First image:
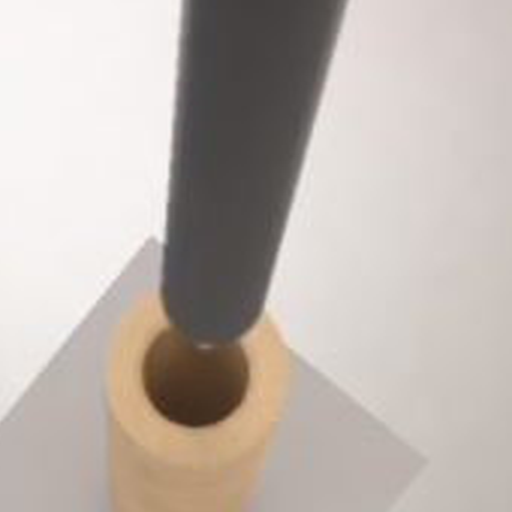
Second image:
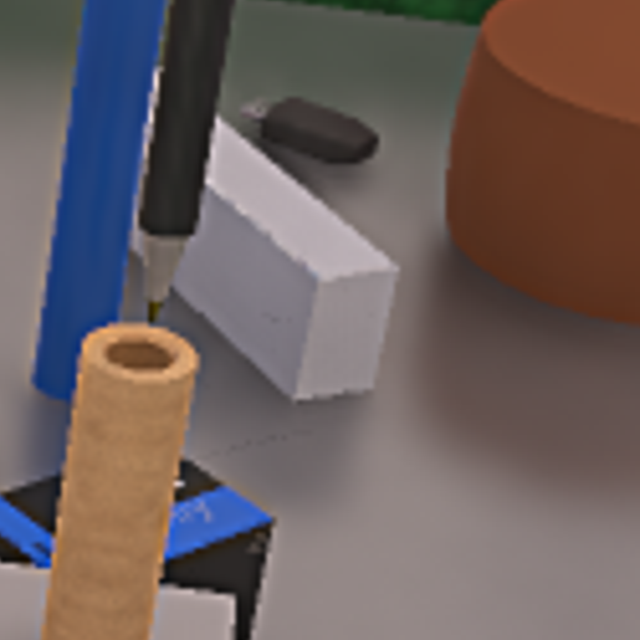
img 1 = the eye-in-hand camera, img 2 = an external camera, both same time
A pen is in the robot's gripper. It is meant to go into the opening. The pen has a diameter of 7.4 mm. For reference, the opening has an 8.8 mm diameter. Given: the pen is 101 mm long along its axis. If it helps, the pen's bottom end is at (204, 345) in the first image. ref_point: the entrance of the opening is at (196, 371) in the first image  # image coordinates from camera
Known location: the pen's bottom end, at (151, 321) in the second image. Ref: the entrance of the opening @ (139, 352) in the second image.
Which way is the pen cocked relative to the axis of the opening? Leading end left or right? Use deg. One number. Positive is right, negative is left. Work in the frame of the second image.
0

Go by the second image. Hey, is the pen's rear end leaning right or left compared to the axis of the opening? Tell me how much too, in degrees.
0°

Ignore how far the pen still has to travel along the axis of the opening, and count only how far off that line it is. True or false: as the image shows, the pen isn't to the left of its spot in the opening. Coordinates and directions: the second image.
True

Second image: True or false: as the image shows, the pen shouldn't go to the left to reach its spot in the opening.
False

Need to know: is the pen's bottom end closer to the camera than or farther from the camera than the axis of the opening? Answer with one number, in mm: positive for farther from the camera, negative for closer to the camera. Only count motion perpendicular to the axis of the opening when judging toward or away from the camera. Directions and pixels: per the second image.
0.2
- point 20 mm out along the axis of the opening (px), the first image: (208, 295)
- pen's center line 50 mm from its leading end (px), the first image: (252, 62)
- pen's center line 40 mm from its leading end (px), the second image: (199, 22)
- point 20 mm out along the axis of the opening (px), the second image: (162, 210)
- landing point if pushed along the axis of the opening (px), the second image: (146, 352)
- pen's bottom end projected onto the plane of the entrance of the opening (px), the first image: (201, 361)

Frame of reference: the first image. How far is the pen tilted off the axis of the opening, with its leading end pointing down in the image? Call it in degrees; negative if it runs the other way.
0
